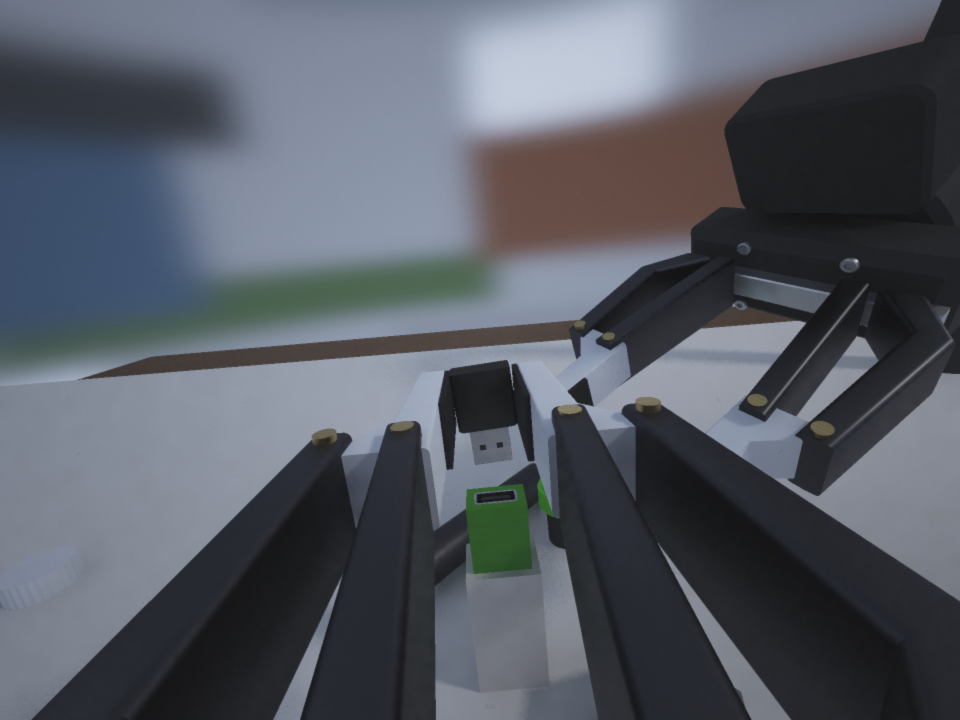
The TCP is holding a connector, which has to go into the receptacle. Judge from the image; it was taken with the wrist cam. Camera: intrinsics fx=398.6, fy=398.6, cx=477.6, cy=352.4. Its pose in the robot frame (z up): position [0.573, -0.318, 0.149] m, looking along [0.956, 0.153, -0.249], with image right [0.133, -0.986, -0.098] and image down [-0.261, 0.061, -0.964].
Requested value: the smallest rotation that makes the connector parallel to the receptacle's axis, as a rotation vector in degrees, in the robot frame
[3, 0, 0]
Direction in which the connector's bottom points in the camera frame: [0.15, 0.96, 0.25]
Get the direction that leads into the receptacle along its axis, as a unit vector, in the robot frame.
[0.00, 0.00, -1.00]
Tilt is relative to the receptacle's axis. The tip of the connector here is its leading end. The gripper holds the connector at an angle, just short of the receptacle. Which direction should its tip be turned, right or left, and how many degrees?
Left, 3.1 degrees
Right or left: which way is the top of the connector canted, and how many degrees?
Left, 3.1 degrees
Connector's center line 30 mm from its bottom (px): (479, 369)
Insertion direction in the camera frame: [0.10, 0.96, 0.25]
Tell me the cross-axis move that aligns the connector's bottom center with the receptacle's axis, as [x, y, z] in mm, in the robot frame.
[-0.8, 0.5, 0.0]
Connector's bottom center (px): (493, 459)
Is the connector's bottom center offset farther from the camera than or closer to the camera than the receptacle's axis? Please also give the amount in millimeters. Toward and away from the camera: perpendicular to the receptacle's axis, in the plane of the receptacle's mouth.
Farther, 0.8 mm
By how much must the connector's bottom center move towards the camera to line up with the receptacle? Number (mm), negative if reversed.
0.8
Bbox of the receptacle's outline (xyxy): [476, 490, 515, 503]
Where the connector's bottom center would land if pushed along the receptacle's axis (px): (497, 495)
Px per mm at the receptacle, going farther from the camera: 1.9
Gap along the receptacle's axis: 13.2 mm
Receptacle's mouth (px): (495, 496)
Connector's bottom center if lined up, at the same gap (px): (491, 460)
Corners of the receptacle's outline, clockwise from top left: (476, 494), (513, 490), (515, 499), (476, 503)
